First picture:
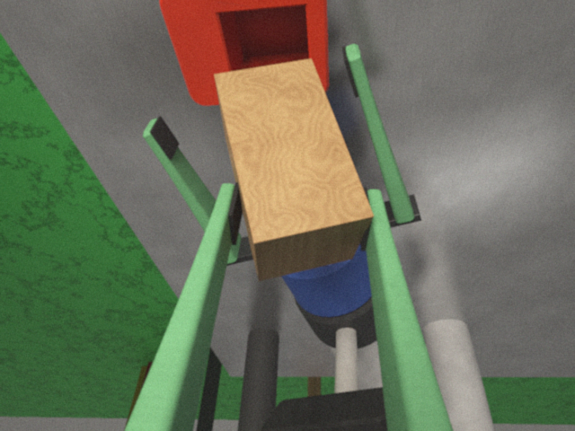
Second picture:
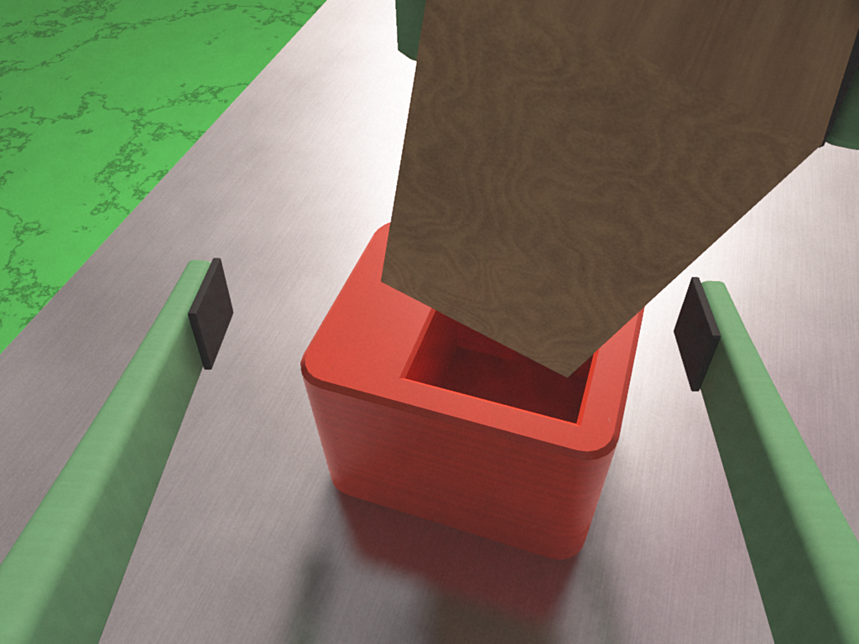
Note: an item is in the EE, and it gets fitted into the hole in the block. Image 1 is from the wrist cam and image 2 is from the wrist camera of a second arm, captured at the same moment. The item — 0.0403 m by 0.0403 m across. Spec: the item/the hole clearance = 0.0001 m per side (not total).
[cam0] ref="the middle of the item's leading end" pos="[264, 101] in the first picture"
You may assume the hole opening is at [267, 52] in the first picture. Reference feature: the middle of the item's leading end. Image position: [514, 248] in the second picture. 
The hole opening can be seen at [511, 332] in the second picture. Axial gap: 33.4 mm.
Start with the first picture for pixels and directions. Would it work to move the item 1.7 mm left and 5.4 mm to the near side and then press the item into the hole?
Not yet. Tilt the item's rear end 19° left and 11° to the near side, pivoting on its tip. Turn it 6° counterclockwise, as seen from its rear end. Then make that move, and push it straight in.
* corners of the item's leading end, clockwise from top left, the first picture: [214, 74], [311, 58], [304, 123], [225, 137]
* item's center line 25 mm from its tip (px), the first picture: [277, 145]
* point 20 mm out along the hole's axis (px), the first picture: [264, 74]
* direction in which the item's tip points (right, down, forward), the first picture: [-0.25, -0.87, 0.43]
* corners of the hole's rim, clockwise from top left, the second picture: [457, 260], [608, 293], [577, 421], [404, 376]
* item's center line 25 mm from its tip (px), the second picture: [550, 181]
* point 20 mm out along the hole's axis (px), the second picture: [516, 275]
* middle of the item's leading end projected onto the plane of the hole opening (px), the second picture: [505, 350]
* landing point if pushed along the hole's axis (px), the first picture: [269, 63]
